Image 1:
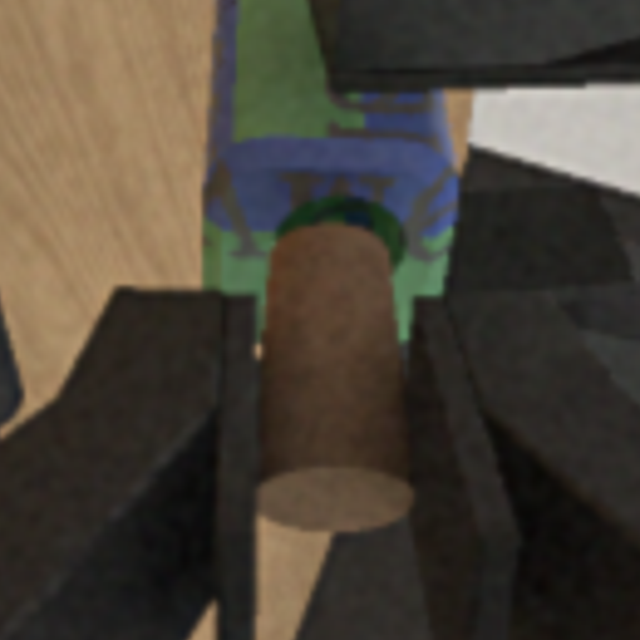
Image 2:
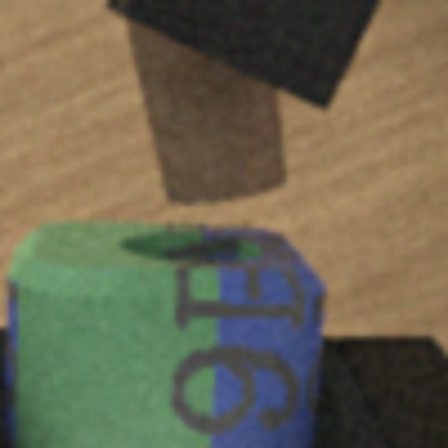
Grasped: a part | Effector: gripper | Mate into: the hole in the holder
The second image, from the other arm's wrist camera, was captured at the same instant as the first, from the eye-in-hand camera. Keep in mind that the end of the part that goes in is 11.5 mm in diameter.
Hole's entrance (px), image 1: (339, 246)
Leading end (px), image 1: (329, 259)
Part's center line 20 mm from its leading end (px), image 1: (332, 476)
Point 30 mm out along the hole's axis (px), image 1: (354, 527)
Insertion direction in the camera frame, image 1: [-0.01, -0.60, 0.80]
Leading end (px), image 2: (226, 190)
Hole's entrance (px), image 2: (191, 247)
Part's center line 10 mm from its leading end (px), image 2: (207, 71)
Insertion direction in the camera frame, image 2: [-0.04, 0.99, 0.11]
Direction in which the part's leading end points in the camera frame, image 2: [0.17, 0.98, 0.12]
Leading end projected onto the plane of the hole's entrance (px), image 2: (223, 245)
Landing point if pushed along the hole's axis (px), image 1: (327, 221)

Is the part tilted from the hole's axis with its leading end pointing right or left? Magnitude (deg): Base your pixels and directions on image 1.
Right, 1°

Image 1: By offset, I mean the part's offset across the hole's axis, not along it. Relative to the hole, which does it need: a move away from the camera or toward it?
away

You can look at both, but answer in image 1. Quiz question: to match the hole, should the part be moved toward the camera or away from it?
Away from it

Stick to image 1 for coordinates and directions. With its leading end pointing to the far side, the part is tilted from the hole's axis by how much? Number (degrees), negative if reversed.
-12

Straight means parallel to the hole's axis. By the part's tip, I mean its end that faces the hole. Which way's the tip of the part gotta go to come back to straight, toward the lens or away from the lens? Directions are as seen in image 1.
Away
